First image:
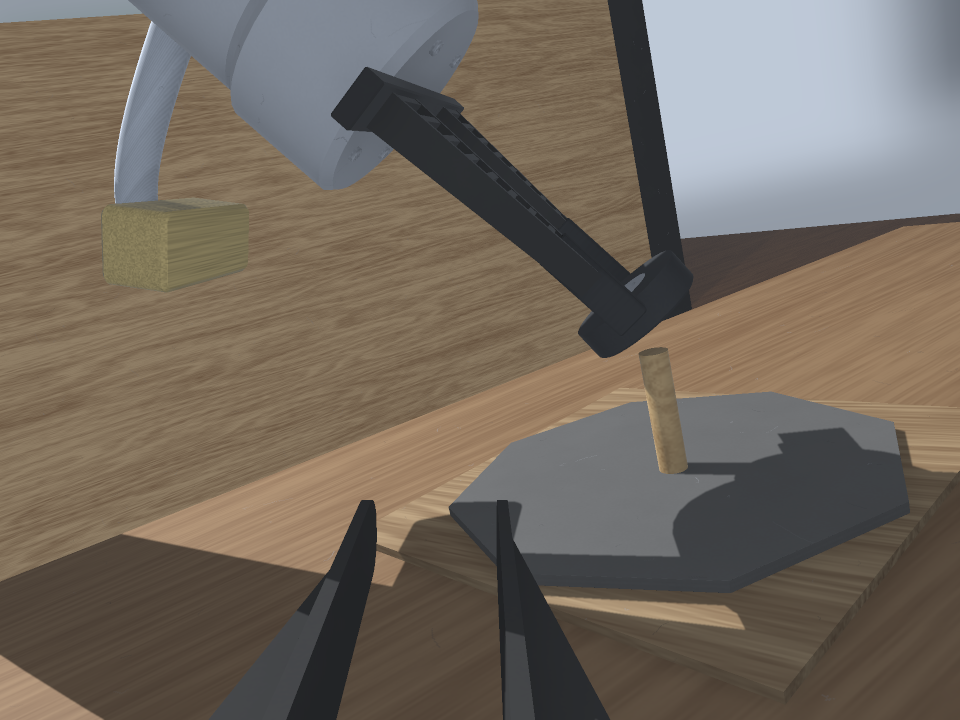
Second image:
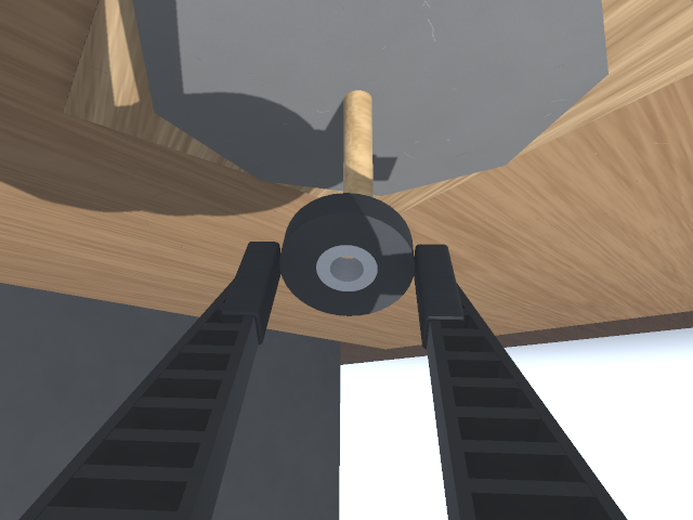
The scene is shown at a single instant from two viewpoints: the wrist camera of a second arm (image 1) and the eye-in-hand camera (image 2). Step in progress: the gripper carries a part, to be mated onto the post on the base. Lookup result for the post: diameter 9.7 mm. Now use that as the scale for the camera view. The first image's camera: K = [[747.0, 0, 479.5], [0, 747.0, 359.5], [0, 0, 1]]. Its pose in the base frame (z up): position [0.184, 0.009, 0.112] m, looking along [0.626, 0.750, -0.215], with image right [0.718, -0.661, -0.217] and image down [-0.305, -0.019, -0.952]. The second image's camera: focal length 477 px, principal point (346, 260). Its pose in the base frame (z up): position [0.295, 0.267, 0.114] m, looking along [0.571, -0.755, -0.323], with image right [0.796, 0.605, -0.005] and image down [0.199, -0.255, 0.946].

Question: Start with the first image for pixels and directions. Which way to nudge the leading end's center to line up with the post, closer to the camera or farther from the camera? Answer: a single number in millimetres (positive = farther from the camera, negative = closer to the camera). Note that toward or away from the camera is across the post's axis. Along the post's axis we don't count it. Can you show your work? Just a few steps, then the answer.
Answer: The first image: leading end at (646, 317), post at (653, 351)
The second image: leading end at (348, 246), post at (358, 209)
Let g be the gap along the axis, d the offset away from the first image's camera, and s the offset to the right in the first image
s ≈ -0.3 mm
In the first image it looks 11.4 mm out along the axis: 0.97 g + 0.25 d = 11.4
In the second image it looks -3.1 mm across the axis (right is positive): 1.0 d - 0.03 s = -3.1
Solving: g = 12.6 mm, d = -3.1 mm
Answer: +3.1
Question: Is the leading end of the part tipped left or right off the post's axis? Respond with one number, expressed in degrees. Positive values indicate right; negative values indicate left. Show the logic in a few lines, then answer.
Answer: Leading end at (646, 317)
10 mm back along its center line: (625, 294)
If it were straight, that would be at (640, 287)
The difference has a component of 16.4 px left
At about 3.16 px/mm, that's 16.4 / 3.16 = 5.2 mm
Its rear end leans asin(5.2 / 10) = 31° that way, so its leading end points right
Answer: +31
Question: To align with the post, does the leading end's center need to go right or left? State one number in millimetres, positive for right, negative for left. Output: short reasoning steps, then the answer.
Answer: Leading end at (646, 317), post at (653, 351)
Gap along the axis ≈ 12.6 mm
Pushed straight on, it lands at (652, 353)
Its miss has a component of 0.9 px left
Scale that way ≈ 3.09 px/mm
Offset = 0.9 / 3.09 = 0.3 mm
Answer: +0.3
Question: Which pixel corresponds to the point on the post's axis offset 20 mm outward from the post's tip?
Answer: (642, 293)
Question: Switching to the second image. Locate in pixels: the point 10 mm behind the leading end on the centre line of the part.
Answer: (346, 267)
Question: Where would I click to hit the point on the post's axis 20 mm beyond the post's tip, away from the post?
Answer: (358, 269)
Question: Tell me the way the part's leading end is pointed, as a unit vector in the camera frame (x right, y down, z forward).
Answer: [0.04, -0.64, 0.77]
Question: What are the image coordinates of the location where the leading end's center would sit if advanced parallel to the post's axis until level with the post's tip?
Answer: (348, 209)
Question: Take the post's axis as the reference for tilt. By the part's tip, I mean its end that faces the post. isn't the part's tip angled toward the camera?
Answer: no
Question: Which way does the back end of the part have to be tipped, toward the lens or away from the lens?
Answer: Away from the lens
